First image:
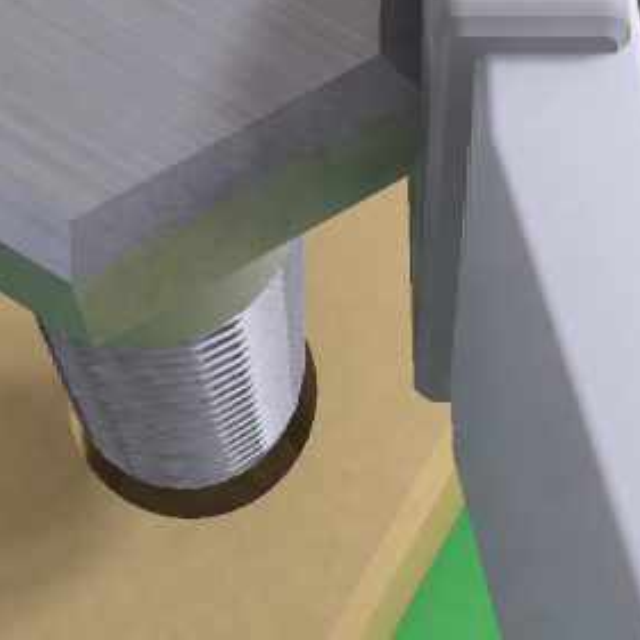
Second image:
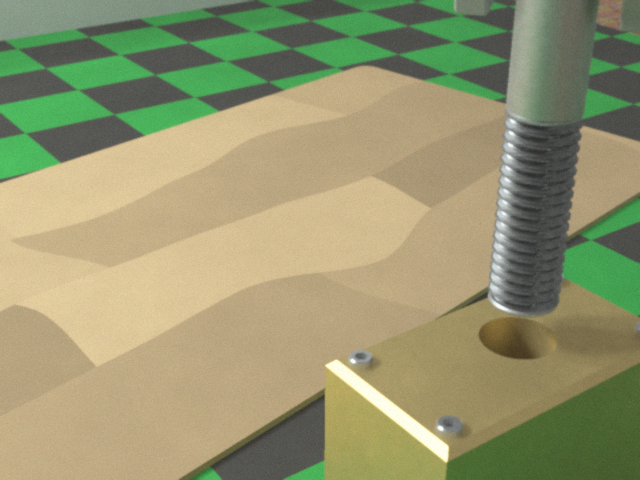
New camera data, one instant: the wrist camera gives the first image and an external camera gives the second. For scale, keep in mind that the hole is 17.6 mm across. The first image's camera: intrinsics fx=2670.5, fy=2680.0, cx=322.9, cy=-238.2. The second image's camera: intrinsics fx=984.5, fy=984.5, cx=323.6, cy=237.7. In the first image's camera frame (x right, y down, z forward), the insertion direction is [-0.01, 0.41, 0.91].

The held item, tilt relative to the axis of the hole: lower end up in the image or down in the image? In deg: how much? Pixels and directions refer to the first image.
0°
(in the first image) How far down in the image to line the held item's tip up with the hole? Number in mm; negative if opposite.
-0.7
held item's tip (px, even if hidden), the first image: x=186, y=372
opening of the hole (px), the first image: x=192, y=390
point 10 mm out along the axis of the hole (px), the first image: x=186, y=360
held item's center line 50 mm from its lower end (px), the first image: x=144, y=167
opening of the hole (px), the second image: x=517, y=337
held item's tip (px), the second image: x=522, y=300
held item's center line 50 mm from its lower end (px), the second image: x=547, y=84
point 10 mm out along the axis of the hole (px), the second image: x=522, y=299
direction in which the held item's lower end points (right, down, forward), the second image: [-0.01, 0.89, 0.46]
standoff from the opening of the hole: 9.5 mm
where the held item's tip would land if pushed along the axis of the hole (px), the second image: x=518, y=336
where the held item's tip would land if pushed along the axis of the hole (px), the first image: x=191, y=400
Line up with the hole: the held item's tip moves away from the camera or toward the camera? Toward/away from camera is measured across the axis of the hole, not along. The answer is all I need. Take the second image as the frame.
toward
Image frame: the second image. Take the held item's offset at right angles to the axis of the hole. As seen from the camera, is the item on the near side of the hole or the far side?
far
